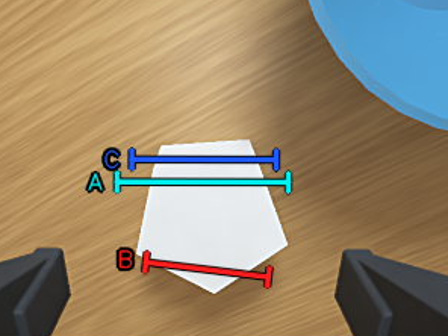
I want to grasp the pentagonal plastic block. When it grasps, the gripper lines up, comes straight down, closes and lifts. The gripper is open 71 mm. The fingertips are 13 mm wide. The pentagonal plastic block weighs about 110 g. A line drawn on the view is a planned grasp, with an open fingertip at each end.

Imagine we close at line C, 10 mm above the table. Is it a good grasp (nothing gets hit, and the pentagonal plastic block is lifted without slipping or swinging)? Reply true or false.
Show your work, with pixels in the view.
Open fingertips: (131, 159) and (276, 159)
Way in: clear.
The fingers overlap it by 24 mm from their tips.
Width at the pads: 53 mm
Once gripped, the pads press on it about 20° from head-on.
Weight: about 110 g
Center of mass: (209, 211), 27 mm horizontally from the middle of where it's gripped
The pads can hold that.
Answer: true
